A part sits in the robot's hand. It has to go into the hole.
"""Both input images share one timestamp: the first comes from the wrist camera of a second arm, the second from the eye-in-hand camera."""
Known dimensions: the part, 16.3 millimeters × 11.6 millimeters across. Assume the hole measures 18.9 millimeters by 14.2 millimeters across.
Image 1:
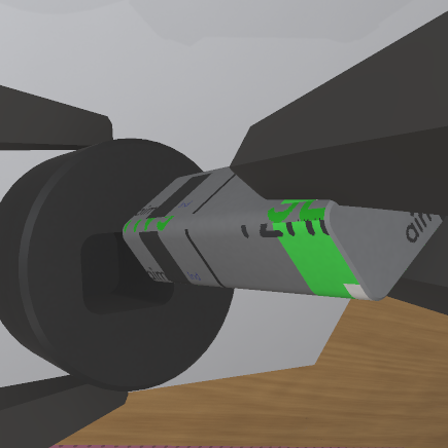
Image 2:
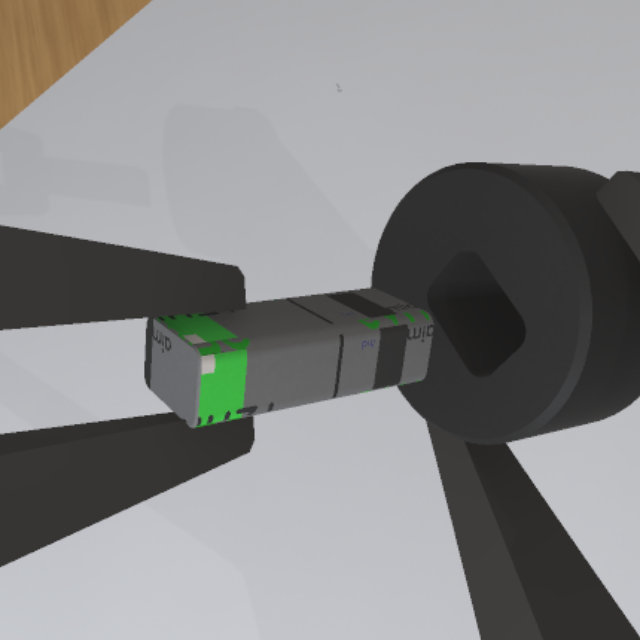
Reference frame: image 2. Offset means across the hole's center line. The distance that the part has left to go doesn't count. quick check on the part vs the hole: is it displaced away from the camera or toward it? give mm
away from the camera, 8 mm
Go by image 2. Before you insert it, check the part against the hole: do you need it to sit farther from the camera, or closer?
Closer
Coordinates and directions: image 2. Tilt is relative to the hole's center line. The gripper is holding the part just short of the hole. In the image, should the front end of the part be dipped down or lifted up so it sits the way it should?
down
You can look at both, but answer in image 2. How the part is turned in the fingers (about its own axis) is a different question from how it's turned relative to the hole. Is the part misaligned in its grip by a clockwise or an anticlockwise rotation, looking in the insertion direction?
Clockwise
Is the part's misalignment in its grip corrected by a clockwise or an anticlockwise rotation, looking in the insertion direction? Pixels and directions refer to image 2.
Anticlockwise
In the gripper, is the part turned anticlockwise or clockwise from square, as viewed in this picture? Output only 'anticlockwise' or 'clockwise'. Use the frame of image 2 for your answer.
clockwise
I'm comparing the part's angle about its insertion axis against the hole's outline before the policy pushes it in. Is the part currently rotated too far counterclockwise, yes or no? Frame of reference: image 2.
Yes.
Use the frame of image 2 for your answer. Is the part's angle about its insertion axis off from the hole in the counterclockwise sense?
Yes.
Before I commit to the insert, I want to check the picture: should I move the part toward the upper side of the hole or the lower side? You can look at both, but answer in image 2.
Move it toward the upper side in the picture.
